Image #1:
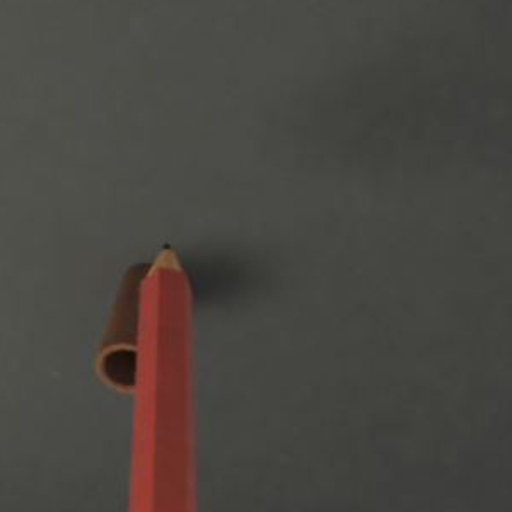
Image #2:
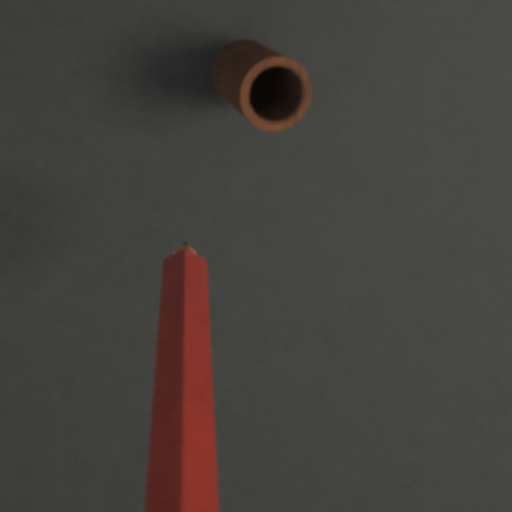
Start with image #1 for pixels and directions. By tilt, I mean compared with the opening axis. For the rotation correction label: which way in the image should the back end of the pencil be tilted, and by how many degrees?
Left, 8°
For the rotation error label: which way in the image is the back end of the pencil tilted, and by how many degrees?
Right, 8°
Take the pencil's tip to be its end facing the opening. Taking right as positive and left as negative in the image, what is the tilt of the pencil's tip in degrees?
-8°
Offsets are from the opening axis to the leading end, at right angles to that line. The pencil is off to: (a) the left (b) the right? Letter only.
b
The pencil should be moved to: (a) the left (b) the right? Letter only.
a
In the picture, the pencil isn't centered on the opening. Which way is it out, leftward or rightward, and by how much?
Rightward, 1 mm
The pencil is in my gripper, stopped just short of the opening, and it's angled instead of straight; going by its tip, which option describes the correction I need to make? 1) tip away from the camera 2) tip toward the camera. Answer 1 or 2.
2
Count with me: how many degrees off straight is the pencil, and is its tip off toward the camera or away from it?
6 degrees, away from the camera.
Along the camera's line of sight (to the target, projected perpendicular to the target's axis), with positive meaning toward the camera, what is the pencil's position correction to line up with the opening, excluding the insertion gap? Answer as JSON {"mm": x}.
{"mm": -38}
